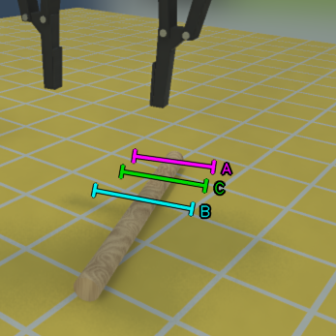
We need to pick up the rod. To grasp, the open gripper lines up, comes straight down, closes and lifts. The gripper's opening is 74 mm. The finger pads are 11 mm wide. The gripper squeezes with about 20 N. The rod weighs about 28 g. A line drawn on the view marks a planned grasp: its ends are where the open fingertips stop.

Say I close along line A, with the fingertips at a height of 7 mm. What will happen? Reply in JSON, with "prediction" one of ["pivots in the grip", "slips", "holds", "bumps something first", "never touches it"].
{"prediction": "holds"}
